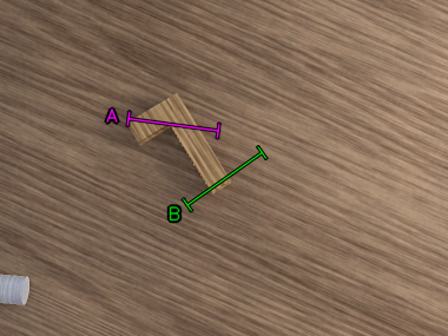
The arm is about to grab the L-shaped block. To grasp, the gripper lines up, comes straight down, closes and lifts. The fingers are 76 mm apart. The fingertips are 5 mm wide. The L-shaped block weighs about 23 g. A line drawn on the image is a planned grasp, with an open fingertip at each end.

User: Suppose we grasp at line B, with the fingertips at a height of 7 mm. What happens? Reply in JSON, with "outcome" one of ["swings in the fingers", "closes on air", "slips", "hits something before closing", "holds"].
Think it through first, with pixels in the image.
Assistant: Open fingertips: (187, 205) and (262, 152)
Way in: clear.
The fingers overlap it by 10 mm from their tips.
Width at the pads: 18 mm
Once gripped, the pads press on it head-on.
Weight: about 23 g
Center of mass: (182, 139), 47 mm horizontally from the middle of where it's gripped
The pads can hold that.
Answer: {"outcome": "holds"}
